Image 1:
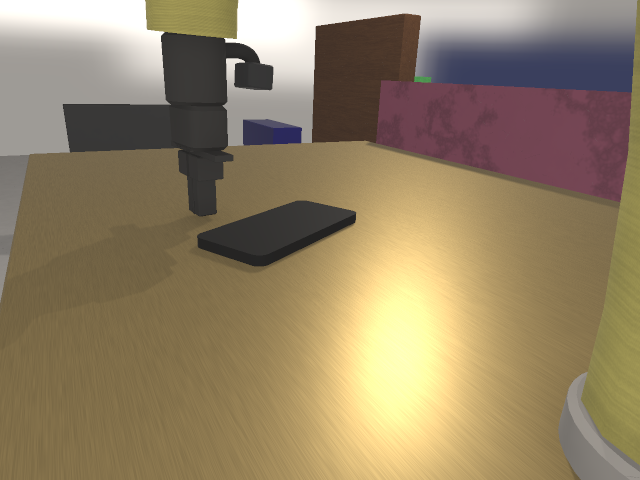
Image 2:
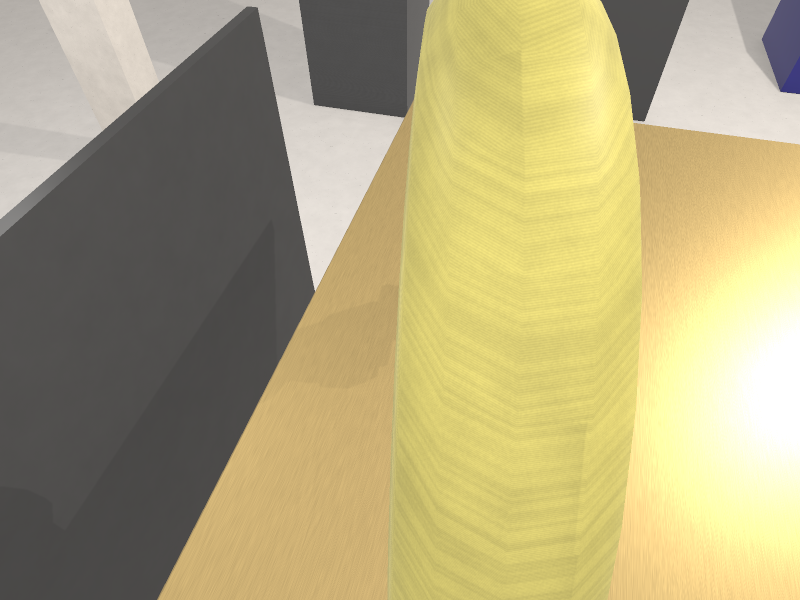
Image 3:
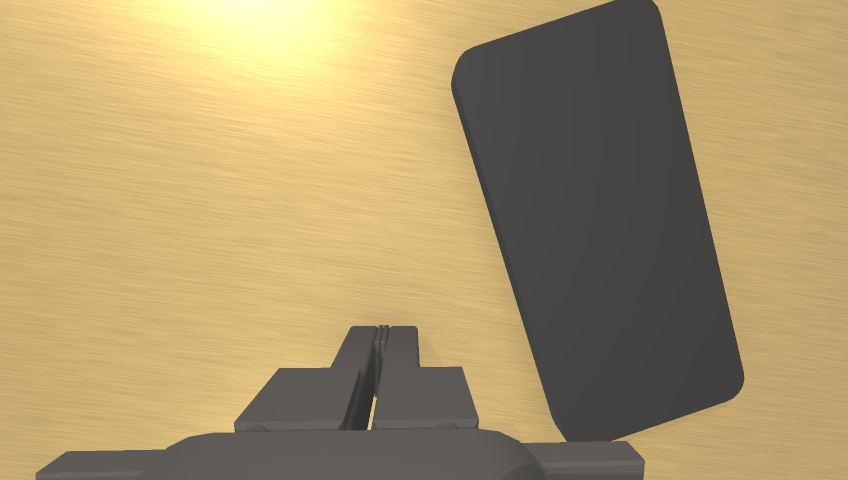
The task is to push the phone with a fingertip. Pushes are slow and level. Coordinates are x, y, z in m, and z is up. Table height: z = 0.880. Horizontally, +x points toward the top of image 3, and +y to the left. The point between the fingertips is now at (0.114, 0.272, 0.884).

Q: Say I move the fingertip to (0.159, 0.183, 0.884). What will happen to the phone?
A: It slides along with almost no turn.

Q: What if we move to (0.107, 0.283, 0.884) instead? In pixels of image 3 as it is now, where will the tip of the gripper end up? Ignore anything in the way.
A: (355, 366)

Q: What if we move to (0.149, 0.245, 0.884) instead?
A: (452, 261)
